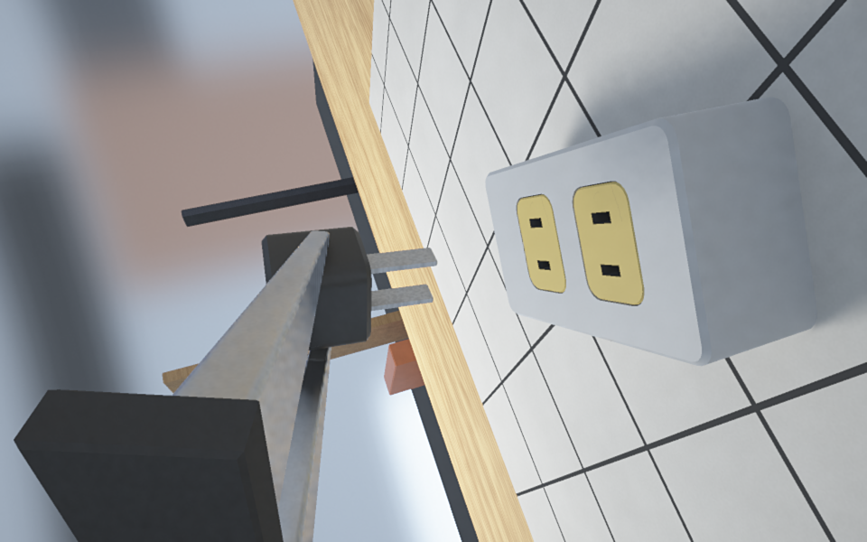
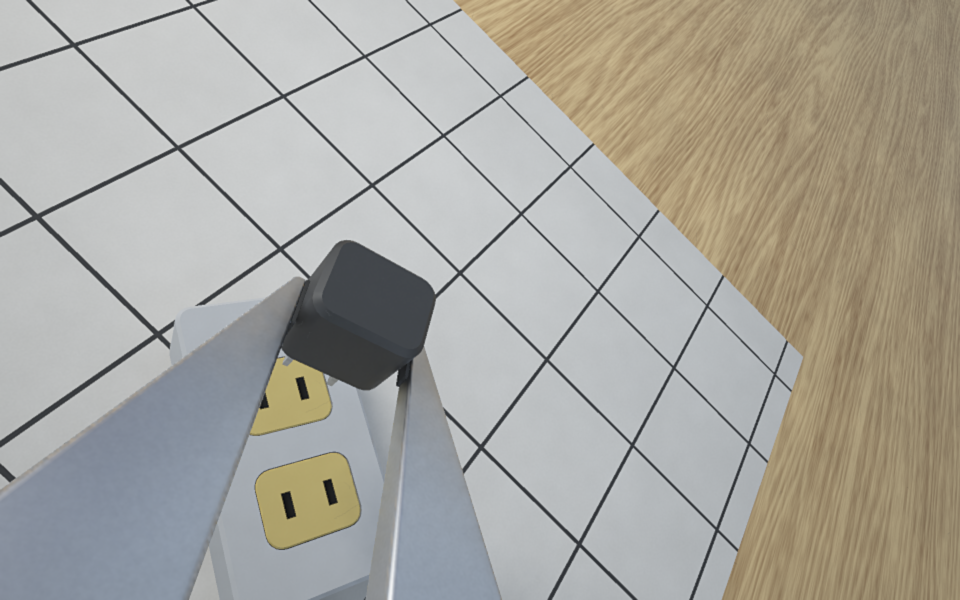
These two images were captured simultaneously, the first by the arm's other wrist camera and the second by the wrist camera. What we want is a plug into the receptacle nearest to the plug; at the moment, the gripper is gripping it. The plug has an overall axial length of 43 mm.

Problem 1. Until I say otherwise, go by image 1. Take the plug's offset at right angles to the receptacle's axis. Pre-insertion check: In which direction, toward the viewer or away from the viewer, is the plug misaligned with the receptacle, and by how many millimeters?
Toward the viewer, 4 mm
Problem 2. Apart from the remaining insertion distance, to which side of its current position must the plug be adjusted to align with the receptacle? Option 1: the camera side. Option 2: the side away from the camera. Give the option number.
2
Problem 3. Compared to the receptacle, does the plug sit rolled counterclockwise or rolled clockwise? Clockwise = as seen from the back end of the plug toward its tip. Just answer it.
Clockwise
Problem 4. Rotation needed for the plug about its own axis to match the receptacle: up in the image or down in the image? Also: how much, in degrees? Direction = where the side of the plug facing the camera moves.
Up, 35 degrees
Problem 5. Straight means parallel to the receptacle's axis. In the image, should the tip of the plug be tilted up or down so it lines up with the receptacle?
up
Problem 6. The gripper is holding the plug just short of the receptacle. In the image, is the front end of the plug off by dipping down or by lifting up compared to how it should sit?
down
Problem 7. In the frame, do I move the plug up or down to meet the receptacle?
up
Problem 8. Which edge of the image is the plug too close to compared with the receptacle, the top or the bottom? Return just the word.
bottom
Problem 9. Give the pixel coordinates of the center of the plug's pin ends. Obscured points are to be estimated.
[432, 275]
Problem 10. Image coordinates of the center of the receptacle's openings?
[539, 244]
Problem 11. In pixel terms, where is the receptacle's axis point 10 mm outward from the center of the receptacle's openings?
[509, 251]
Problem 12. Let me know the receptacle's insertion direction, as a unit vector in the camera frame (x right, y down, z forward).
[0.94, -0.23, 0.26]
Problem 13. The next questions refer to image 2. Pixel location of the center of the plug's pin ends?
[310, 365]
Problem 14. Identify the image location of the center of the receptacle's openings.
[282, 392]
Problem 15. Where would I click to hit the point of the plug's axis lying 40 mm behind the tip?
[375, 301]
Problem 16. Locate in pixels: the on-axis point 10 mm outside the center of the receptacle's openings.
[289, 382]
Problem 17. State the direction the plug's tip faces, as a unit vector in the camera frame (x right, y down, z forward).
[-0.55, 0.43, 0.71]
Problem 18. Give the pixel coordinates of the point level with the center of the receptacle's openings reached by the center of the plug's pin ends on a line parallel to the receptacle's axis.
[283, 404]
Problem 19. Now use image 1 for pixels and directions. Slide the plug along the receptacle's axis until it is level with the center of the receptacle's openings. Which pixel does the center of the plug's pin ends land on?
[546, 246]
